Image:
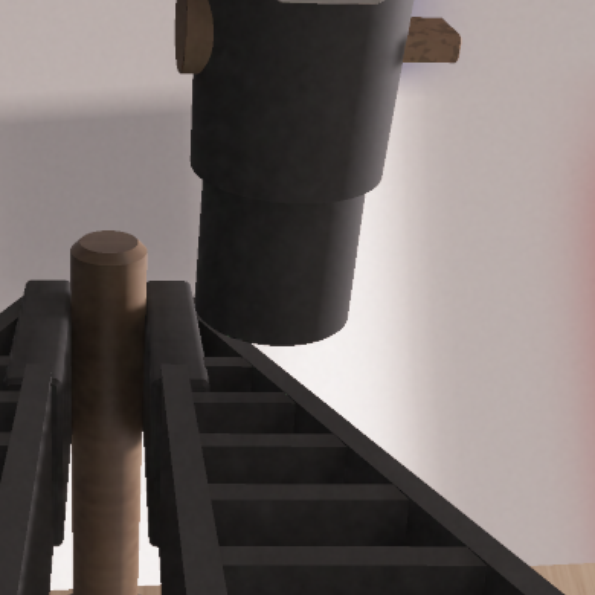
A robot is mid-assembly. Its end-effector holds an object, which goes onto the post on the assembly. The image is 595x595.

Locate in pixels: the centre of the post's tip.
[109, 241]

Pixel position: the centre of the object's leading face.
[270, 310]

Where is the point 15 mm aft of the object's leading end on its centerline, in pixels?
[286, 162]

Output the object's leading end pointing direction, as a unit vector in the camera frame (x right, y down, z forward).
[-0.04, 0.85, 0.53]

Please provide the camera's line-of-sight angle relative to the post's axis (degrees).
67.3 degrees

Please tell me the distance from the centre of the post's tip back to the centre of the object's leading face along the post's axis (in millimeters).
5.5 mm

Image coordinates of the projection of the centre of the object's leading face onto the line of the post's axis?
[109, 197]

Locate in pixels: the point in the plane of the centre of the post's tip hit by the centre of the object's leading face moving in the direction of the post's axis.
[266, 361]

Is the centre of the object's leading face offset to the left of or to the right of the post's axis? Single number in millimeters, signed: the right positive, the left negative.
+17.5

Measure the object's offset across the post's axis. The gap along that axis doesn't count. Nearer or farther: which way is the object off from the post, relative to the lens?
Nearer

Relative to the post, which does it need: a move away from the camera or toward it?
away

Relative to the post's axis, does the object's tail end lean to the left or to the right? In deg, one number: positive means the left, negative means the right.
-0.9

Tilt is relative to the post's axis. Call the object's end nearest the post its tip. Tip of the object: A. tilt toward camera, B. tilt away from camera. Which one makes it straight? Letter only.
A

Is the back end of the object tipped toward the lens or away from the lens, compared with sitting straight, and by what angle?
Toward the lens, 1.8°
